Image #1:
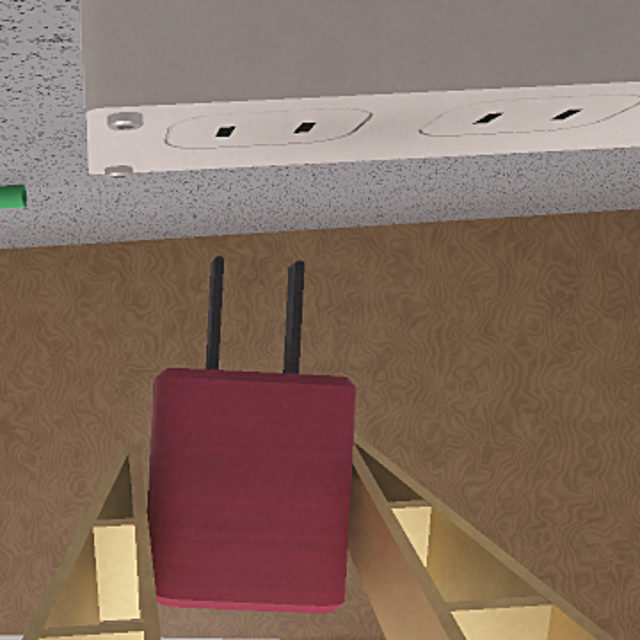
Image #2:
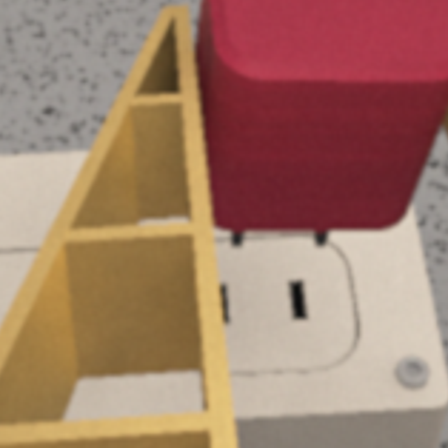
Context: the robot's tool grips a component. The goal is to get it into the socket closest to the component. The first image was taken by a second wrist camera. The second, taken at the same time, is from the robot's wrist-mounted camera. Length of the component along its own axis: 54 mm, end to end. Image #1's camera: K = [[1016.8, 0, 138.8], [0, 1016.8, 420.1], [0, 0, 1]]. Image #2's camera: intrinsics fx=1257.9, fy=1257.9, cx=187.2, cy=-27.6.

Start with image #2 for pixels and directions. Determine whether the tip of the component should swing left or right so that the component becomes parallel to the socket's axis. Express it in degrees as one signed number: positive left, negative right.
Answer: -7

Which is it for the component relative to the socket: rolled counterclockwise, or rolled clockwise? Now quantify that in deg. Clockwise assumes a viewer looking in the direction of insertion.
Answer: 1 degree counterclockwise

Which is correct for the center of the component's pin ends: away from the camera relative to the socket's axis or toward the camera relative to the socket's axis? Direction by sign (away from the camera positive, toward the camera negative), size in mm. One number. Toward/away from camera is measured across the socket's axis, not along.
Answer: 0

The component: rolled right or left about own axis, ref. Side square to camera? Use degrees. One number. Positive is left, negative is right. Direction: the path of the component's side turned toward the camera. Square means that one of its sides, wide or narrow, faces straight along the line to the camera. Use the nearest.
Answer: -19

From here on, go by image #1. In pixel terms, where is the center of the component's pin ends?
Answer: (257, 260)

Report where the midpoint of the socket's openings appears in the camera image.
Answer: (265, 129)

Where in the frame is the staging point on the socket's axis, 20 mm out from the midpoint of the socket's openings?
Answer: (271, 257)

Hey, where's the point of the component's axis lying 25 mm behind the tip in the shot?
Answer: (249, 416)

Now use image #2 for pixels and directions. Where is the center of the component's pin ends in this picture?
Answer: (276, 229)

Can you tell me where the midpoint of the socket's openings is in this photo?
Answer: (259, 302)

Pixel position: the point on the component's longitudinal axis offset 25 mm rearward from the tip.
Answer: (300, 133)

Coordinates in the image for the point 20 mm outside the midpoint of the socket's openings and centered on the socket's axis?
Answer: (261, 233)

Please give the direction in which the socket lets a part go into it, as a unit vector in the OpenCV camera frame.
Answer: [0.03, 0.71, 0.71]

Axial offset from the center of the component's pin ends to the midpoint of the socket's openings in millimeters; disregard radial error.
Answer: 20 mm

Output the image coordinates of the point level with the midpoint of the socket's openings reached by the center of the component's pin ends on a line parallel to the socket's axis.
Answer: (273, 300)

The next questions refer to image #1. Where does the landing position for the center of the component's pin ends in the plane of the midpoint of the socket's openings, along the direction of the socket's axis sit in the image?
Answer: (250, 130)
